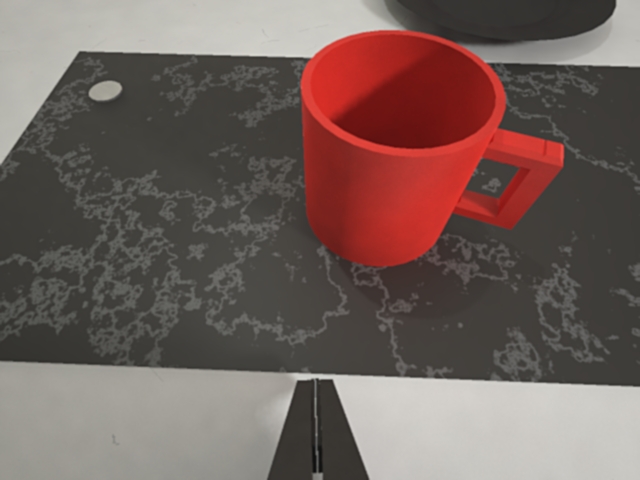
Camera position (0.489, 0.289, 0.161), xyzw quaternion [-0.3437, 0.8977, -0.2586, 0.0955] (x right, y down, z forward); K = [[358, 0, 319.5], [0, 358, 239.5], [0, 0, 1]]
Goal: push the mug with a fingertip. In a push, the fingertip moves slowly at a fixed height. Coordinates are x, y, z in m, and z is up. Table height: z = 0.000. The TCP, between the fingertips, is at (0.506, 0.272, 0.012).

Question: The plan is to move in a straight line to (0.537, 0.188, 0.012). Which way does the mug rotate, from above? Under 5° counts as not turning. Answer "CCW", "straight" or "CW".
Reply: straight
